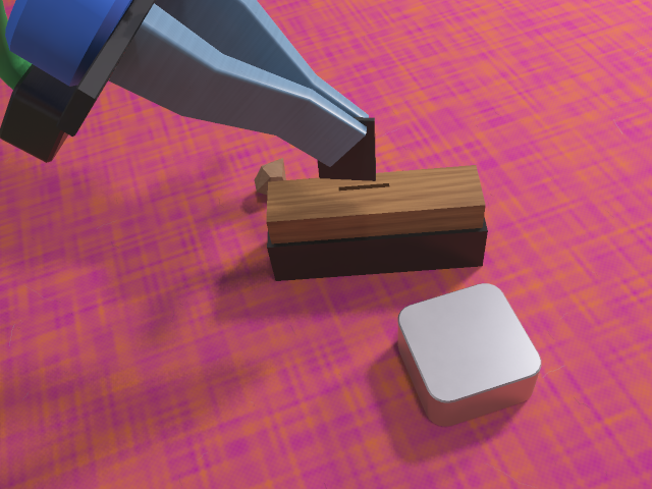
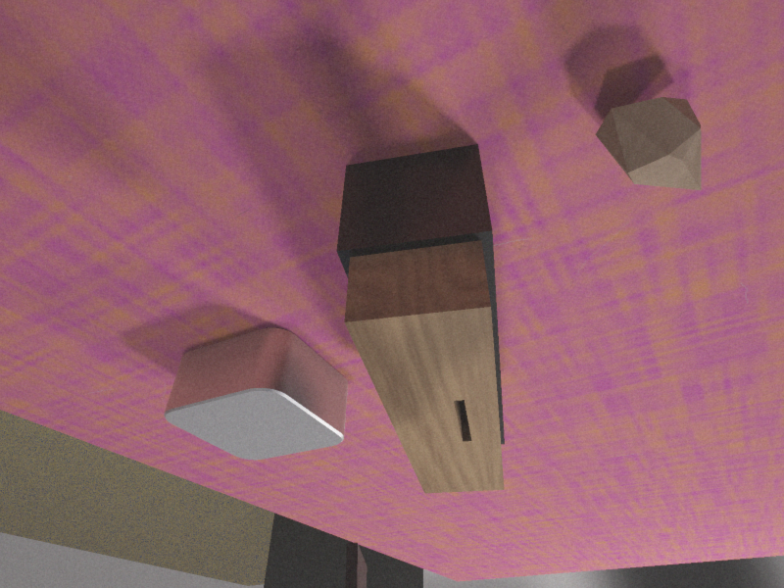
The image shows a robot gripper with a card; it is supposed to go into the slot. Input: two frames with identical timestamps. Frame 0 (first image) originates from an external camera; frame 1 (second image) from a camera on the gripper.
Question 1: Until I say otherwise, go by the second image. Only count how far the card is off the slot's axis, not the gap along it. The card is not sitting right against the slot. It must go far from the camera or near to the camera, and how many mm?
Far from the camera, by 3 mm.

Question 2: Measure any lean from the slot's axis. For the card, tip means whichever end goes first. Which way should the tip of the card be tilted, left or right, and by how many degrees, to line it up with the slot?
Right, 2 degrees

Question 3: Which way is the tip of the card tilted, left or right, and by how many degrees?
Left, 2 degrees

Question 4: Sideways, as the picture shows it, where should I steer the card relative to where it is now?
Further right

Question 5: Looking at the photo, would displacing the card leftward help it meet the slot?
No

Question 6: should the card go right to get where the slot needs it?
yes
